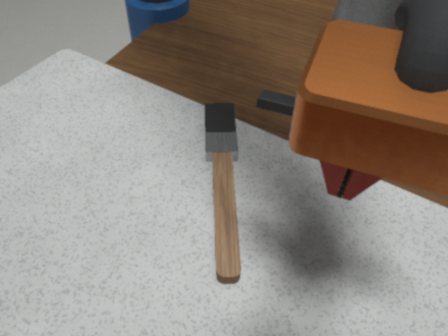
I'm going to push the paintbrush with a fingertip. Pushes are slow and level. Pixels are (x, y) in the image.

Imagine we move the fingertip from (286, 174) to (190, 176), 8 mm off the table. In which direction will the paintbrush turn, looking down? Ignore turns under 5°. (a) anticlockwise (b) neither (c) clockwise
c
